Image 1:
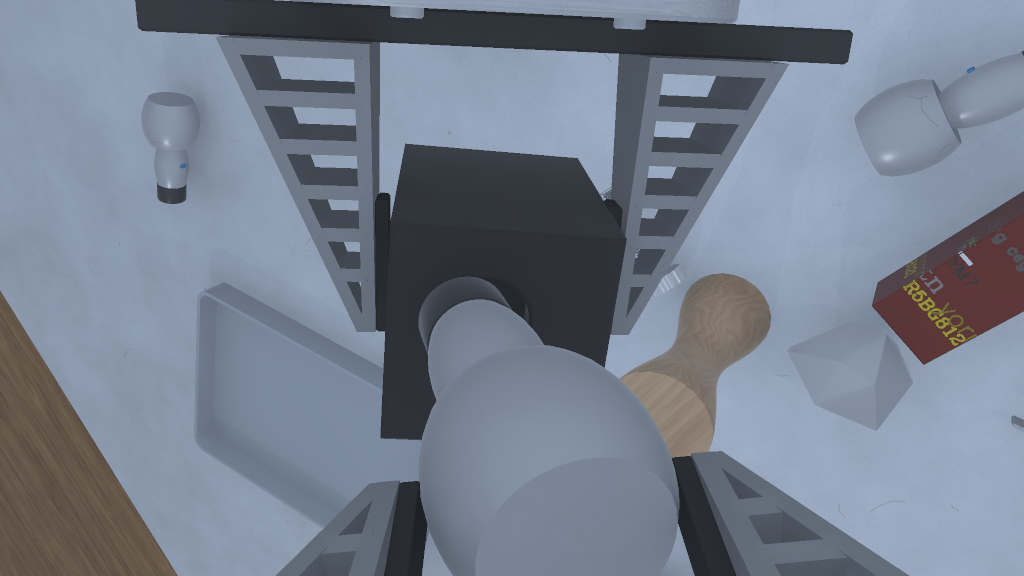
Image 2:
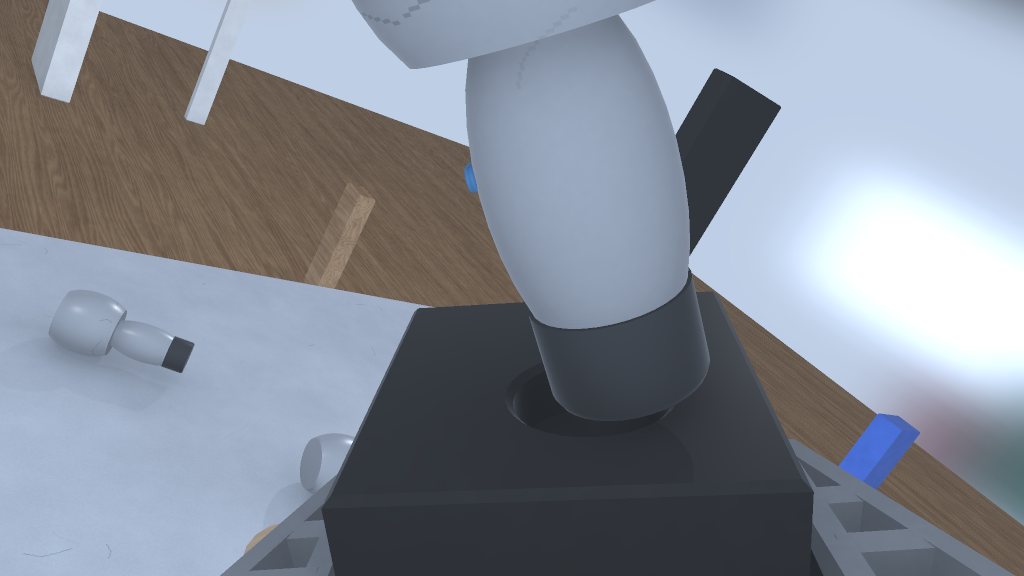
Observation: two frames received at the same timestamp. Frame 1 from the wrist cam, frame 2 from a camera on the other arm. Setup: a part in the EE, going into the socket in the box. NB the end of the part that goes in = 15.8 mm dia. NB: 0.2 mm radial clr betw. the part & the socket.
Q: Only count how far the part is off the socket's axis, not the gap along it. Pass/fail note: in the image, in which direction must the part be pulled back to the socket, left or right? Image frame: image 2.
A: Left
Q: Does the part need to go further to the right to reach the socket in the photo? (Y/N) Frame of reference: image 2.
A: N
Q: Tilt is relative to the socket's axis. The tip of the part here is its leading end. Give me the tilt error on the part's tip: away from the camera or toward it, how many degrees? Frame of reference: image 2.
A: Away from the camera, 2°
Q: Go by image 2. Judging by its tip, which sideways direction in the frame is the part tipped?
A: Right
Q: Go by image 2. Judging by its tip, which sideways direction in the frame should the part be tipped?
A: Left
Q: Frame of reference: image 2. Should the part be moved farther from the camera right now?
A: Yes
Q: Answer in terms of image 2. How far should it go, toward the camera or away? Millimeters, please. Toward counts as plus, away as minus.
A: -1.7 mm
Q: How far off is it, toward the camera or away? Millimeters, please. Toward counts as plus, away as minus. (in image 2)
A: +1.7 mm
